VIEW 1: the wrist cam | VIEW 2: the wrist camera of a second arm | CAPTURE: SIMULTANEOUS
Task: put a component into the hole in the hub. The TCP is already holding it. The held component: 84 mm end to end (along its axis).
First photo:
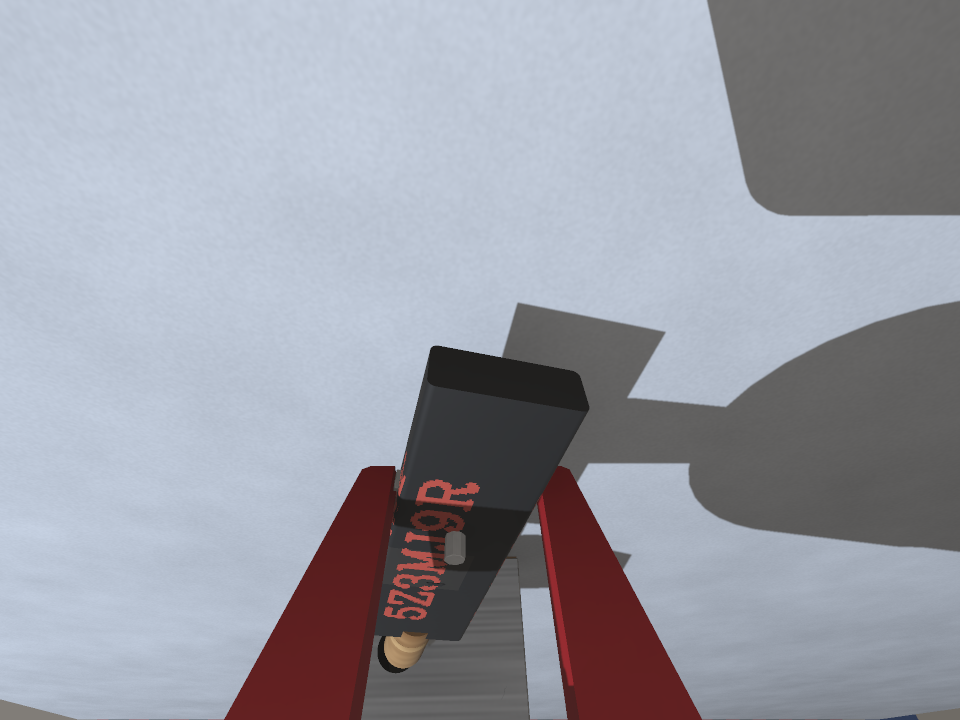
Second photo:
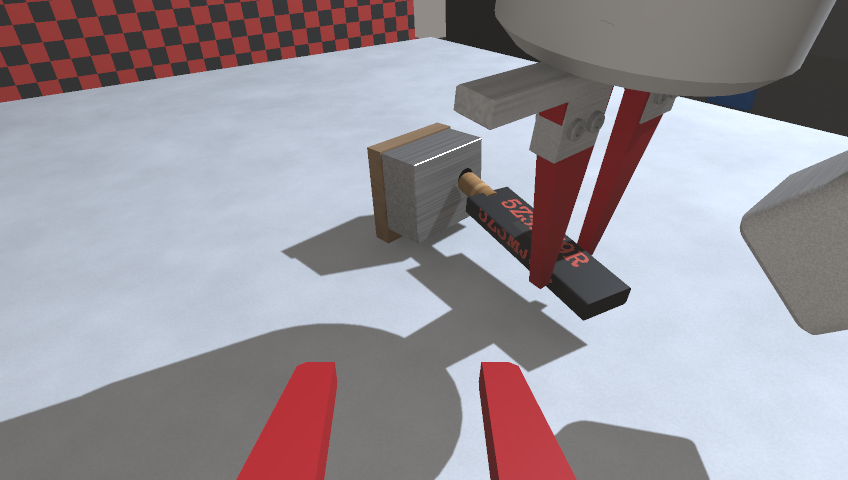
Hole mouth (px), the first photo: (398, 648)
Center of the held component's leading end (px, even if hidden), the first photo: (403, 645)
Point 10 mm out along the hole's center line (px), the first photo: (391, 637)
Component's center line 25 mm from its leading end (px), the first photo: (422, 598)
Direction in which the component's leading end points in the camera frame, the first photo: [-0.25, 0.76, 0.61]
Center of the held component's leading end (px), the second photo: (466, 181)
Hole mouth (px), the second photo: (465, 178)
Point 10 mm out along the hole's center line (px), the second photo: (483, 185)
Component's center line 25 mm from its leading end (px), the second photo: (499, 210)
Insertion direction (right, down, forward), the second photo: [-0.69, -0.35, 0.63]
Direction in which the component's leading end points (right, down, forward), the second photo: [-0.47, -0.54, 0.70]
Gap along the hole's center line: 2.1 mm
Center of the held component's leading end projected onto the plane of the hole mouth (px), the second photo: (463, 180)
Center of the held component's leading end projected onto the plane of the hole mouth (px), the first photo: (405, 647)
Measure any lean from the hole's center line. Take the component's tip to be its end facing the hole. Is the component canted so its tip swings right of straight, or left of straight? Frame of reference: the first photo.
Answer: Left
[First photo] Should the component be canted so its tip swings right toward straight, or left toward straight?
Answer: Right
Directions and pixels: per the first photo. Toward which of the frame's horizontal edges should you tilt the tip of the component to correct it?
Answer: Toward the top edge
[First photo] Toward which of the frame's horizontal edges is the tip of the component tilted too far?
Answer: Toward the bottom edge
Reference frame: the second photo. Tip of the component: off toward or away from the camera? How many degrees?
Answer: Away, 10°
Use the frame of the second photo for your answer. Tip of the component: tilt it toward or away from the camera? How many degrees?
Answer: Toward, 10°
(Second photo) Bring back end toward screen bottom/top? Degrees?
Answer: Toward screen top, 14°
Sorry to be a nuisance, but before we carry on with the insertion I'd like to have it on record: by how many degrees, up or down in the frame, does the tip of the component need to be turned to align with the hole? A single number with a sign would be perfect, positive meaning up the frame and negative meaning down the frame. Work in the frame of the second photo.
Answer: -14°
